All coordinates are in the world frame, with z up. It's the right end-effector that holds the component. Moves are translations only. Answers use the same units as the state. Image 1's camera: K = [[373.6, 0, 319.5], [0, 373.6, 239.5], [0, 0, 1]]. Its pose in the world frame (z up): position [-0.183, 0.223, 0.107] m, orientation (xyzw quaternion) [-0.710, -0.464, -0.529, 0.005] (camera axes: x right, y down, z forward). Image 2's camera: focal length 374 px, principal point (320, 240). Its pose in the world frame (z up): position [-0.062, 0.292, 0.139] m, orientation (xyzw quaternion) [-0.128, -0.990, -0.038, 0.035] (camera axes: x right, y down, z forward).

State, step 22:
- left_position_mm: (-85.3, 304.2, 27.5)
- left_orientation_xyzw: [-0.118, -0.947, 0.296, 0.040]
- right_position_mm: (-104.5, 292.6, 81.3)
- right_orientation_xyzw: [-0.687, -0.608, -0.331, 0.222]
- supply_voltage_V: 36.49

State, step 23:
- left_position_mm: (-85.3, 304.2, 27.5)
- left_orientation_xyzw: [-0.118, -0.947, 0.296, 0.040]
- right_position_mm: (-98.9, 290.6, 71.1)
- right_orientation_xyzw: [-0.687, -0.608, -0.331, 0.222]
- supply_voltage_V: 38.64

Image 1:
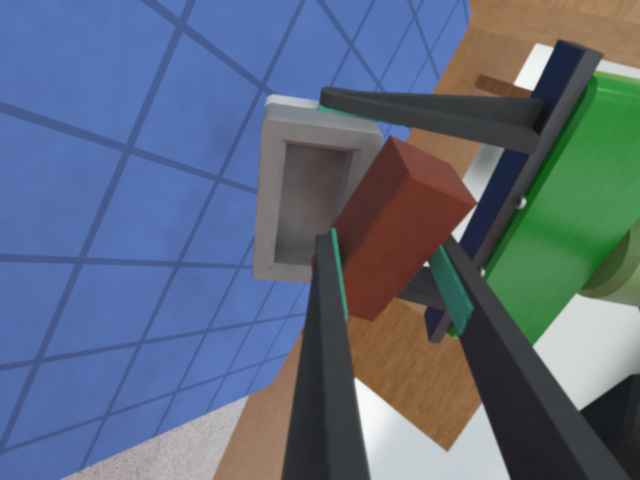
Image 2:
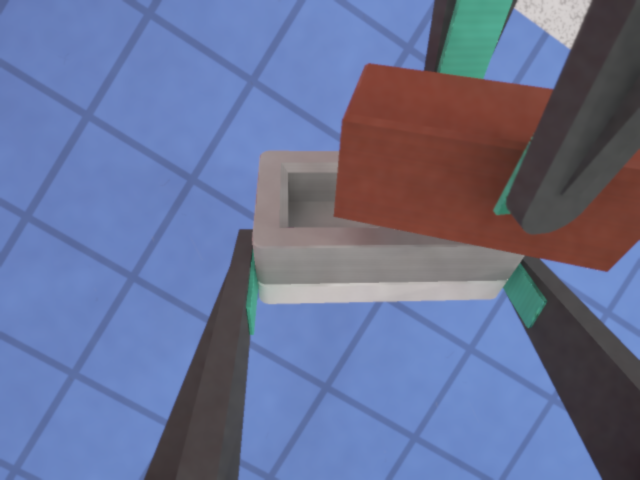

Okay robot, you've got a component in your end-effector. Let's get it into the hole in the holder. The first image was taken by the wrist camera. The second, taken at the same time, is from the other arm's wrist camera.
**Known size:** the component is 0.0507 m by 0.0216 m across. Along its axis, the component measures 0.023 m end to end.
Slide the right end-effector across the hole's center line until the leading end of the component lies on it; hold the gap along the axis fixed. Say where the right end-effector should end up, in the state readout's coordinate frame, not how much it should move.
(-91.5, 275.0, 57.0)
